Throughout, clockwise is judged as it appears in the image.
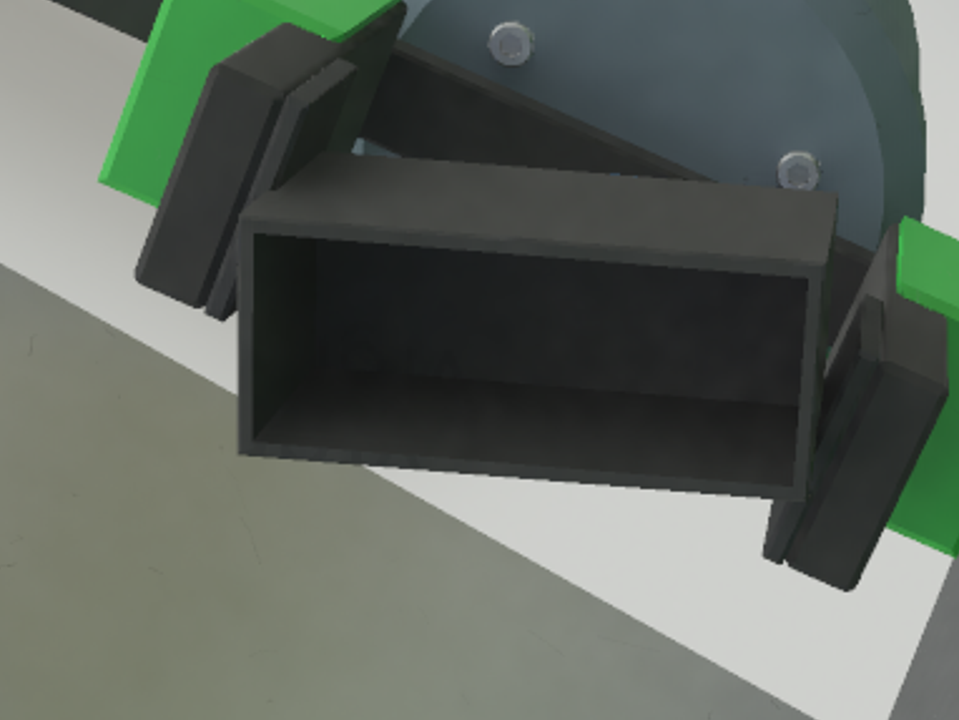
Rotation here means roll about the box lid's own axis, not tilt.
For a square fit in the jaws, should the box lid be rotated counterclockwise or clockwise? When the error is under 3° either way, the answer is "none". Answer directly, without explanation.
clockwise

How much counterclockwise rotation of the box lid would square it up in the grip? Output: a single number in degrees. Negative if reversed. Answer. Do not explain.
-20
